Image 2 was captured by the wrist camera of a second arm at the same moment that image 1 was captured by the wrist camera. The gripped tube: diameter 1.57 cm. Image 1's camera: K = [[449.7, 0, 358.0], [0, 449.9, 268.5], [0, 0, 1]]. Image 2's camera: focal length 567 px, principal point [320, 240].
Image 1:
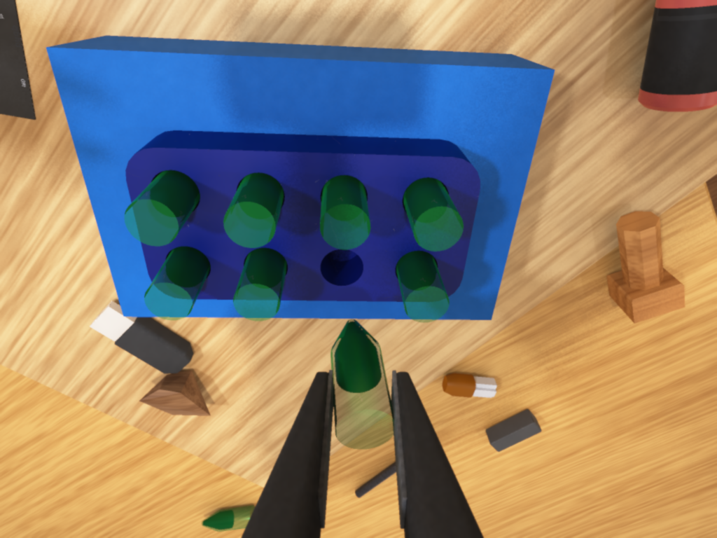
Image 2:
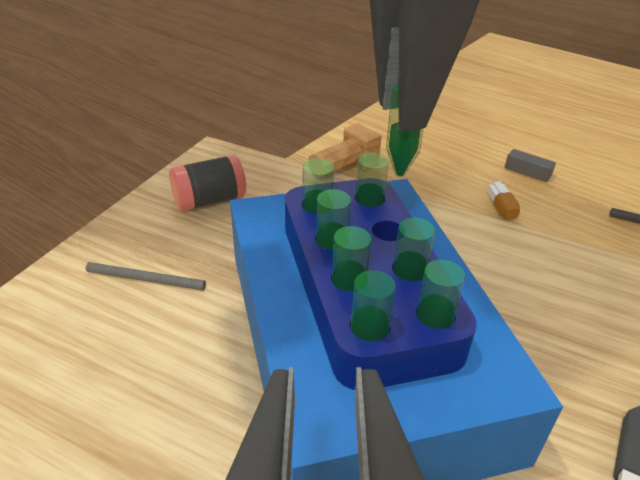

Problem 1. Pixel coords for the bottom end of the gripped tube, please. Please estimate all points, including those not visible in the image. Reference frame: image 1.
[352, 323]

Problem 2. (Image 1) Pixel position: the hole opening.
[341, 268]

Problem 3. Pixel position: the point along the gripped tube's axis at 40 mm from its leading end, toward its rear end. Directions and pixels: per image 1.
[364, 421]

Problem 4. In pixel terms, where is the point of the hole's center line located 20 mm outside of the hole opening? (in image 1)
[342, 297]

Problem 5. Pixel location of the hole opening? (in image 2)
[388, 230]

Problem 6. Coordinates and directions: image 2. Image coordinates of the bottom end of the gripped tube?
[399, 175]

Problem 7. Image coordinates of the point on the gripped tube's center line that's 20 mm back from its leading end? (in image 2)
[404, 137]

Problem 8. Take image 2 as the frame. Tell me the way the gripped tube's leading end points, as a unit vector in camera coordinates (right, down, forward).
[-0.03, 0.81, 0.59]

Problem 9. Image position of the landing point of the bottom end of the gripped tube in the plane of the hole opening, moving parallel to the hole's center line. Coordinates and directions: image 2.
[393, 226]

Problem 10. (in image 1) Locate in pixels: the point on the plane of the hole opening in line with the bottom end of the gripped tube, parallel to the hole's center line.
[349, 275]

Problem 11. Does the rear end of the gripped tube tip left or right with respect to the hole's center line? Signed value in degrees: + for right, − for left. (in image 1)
3

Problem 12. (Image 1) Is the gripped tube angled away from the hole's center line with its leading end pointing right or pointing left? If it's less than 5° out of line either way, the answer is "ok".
ok

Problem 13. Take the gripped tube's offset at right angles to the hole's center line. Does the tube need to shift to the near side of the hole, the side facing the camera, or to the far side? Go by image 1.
near

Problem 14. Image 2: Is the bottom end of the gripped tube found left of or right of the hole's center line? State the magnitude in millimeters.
right, 1.9 mm

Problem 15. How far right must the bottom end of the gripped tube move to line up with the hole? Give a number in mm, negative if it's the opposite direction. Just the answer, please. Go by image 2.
-1.9
